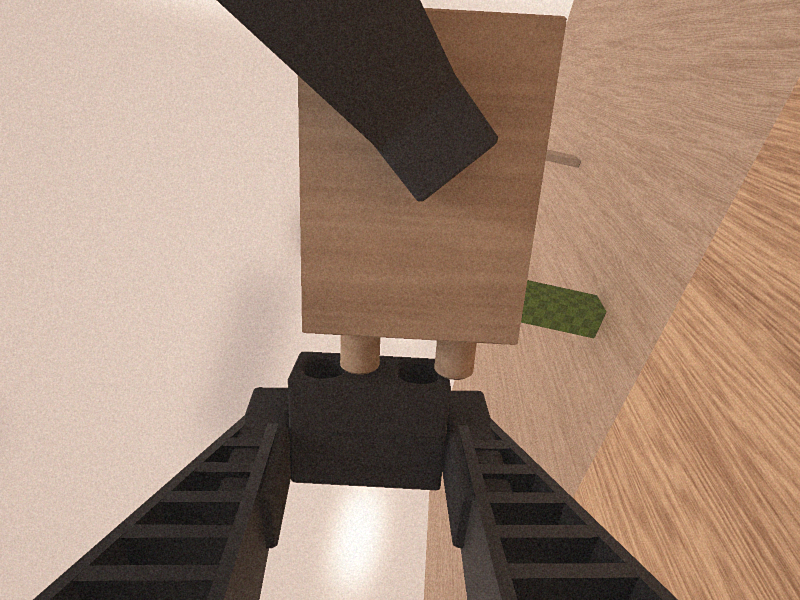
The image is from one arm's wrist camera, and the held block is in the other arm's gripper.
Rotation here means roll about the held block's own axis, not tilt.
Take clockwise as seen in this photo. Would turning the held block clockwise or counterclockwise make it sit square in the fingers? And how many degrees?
Clockwise, 0.1°
